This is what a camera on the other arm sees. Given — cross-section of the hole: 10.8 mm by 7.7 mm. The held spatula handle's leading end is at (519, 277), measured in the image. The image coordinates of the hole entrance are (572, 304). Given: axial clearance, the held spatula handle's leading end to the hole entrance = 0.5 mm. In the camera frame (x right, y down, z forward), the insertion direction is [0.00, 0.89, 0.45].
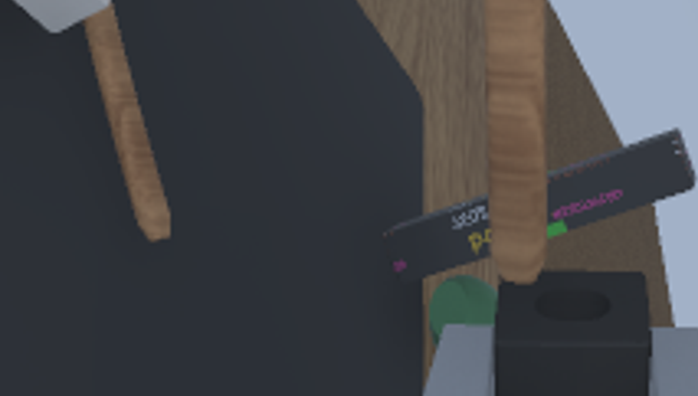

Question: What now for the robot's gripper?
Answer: Swing the held spatula handle's tail end 9° nearer to the camera, pivoting on its leading end. Turn it 18° anticlockwise, as seen from its tail end. Move the held spatula handle 7.7 mm to the right and 6.3 mm nearer to the camera. Then slide it straight in.
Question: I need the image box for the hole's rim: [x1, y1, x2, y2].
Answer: [535, 289, 610, 320]
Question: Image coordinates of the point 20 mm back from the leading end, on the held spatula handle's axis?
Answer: (516, 147)
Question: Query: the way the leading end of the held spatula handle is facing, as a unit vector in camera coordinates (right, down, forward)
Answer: [0.01, 0.95, 0.31]
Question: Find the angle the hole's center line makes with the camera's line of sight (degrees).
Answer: 55
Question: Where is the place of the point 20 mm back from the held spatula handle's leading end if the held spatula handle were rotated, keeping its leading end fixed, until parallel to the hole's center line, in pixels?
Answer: (517, 156)
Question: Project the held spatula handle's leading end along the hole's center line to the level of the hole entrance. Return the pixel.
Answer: (519, 280)
